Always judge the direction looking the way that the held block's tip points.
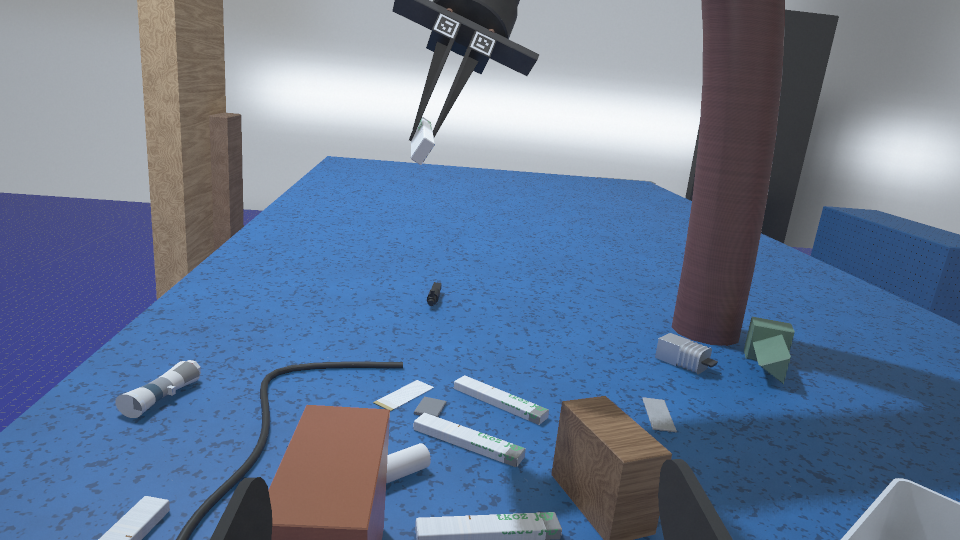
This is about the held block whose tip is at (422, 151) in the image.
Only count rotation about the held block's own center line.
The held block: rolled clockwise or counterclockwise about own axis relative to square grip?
Counterclockwise
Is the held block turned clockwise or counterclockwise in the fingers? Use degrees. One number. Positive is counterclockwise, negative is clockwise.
11
